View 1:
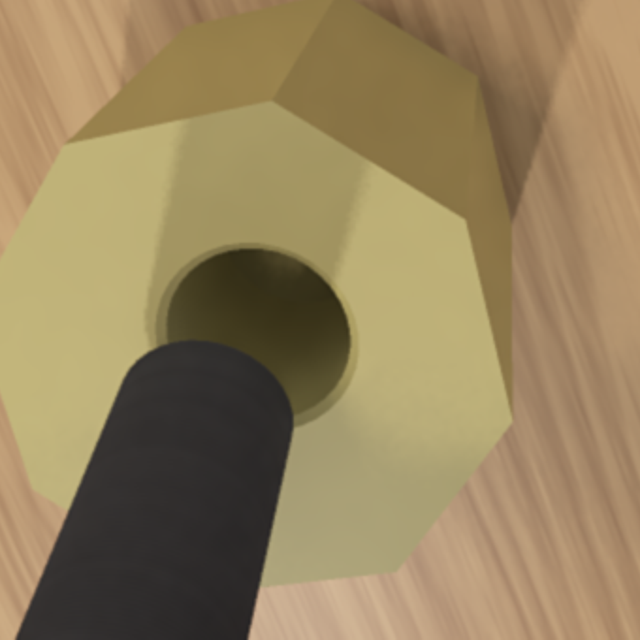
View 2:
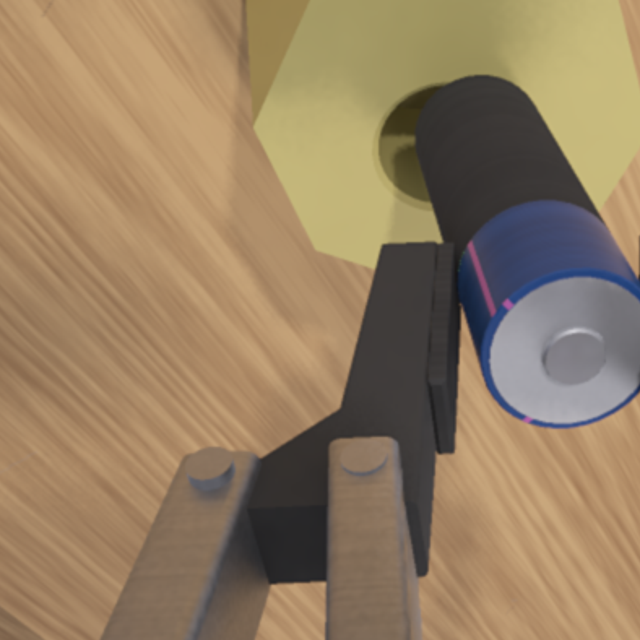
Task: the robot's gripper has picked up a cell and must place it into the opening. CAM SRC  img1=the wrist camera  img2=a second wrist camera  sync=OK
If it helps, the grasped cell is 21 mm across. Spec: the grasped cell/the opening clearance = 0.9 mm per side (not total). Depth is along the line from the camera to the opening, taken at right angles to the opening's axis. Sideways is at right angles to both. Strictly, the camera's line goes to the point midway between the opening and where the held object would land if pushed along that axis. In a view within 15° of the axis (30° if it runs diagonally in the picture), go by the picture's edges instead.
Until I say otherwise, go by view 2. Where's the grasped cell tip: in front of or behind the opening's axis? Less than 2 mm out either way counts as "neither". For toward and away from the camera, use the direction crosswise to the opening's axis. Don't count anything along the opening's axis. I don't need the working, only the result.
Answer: In front
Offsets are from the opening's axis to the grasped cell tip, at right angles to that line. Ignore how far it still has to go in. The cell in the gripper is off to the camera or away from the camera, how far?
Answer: To the camera, 4.9 mm.
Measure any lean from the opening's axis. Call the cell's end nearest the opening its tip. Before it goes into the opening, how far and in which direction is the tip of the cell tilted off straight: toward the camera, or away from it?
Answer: 9° away from the camera
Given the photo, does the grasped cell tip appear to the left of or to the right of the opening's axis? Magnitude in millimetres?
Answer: 5.8 mm right
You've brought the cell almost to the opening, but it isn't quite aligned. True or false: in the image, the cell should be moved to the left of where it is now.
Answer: True
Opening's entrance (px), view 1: (255, 339)
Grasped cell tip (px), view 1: (205, 412)
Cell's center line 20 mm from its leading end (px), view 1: (168, 530)
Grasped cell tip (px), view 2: (479, 137)
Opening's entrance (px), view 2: (446, 149)
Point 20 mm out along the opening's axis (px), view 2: (465, 212)
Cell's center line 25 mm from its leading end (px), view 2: (505, 197)
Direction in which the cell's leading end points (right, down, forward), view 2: [-0.22, -0.50, 0.84]
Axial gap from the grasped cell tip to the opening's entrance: 7.9 mm
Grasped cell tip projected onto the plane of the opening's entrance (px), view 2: (471, 114)
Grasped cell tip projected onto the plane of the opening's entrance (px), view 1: (219, 381)
